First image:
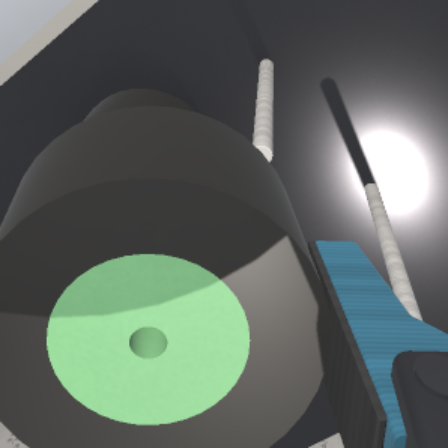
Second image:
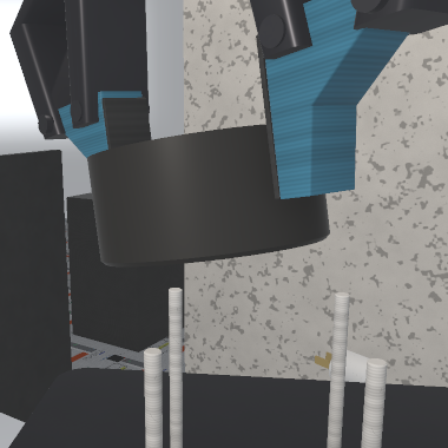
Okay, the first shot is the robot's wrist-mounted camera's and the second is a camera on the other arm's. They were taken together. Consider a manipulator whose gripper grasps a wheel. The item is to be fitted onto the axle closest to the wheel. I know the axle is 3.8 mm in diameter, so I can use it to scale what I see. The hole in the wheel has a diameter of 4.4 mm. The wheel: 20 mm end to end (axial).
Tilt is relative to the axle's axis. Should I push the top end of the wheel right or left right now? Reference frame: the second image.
Right

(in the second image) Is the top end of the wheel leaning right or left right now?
Left

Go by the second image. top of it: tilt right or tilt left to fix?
right

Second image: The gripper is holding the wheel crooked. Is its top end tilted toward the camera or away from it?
away

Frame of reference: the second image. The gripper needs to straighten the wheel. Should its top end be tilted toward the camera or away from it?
toward

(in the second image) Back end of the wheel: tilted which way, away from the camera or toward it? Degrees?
Away from the camera, 9°

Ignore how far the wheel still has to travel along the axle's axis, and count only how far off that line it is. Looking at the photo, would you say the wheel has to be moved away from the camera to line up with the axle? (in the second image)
Yes

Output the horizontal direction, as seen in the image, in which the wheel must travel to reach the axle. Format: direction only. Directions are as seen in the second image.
left
